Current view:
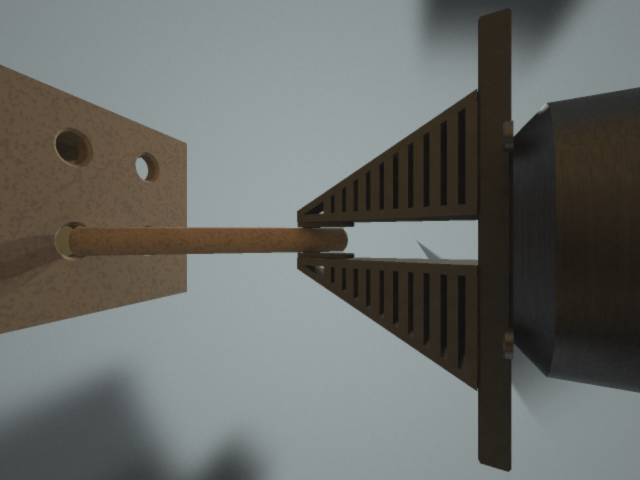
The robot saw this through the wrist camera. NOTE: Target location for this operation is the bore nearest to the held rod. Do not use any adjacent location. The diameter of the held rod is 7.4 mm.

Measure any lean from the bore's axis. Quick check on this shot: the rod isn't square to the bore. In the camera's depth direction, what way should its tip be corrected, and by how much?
Away from the camera, 33°

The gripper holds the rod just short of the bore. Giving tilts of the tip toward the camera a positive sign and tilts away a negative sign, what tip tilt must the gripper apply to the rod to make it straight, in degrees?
-33°

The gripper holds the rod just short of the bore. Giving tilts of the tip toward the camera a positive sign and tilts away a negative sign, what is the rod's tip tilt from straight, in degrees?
+33°

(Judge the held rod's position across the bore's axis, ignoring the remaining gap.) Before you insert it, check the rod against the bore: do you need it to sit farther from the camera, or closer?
Farther

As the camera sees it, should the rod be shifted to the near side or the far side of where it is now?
the far side

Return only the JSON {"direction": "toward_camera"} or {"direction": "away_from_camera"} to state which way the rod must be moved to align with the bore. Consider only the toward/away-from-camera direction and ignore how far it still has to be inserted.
{"direction": "away_from_camera"}
